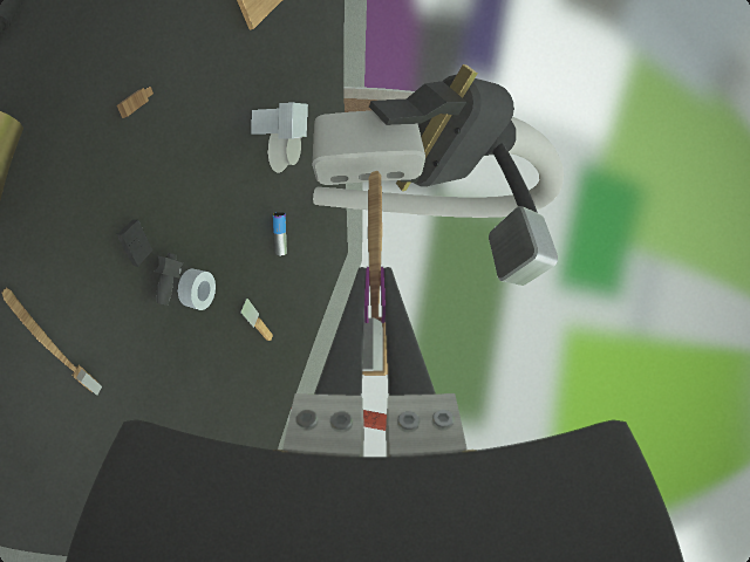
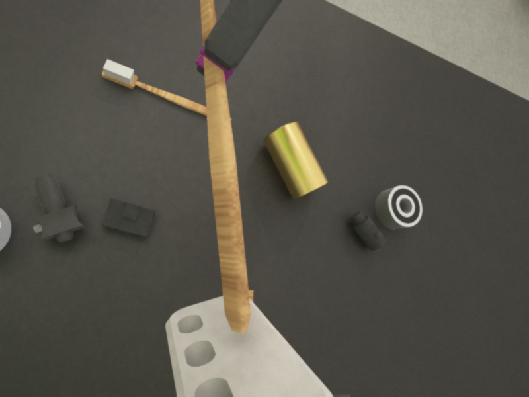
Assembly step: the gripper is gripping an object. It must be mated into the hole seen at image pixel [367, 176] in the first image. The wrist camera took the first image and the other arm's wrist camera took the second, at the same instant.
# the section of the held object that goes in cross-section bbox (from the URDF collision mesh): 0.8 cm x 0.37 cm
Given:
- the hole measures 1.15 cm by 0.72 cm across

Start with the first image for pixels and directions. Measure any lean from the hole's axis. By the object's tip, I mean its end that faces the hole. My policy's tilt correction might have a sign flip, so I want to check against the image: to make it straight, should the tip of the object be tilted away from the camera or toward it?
The tip should be tilted toward the camera.
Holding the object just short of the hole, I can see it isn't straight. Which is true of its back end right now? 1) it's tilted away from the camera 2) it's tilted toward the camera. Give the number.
2
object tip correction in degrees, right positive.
-4.4
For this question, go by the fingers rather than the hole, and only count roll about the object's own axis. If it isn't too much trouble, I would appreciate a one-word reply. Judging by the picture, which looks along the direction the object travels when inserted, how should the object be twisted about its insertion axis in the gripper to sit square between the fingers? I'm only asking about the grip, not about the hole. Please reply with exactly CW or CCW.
CW
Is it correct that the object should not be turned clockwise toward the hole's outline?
No
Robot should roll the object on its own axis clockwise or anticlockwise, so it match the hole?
clockwise
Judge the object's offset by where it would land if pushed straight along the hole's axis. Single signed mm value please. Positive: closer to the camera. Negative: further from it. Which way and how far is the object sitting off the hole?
10.0
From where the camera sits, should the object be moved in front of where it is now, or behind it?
behind
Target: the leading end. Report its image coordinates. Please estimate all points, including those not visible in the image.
(374, 172)
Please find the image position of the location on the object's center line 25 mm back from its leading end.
(374, 206)
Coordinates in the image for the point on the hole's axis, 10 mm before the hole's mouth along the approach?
(368, 189)
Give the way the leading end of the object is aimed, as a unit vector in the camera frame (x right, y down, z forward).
[0.00, -0.93, 0.37]
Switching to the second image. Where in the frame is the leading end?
(239, 330)
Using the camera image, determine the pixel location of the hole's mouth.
(199, 352)
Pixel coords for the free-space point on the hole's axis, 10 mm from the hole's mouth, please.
(192, 316)
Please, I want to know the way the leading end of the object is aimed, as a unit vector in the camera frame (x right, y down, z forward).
[0.09, 1.00, 0.03]
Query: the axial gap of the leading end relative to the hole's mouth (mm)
4.7
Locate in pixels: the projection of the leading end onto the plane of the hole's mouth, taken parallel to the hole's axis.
(242, 347)
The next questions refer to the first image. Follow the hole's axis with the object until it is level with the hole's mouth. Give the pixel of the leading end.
(374, 166)
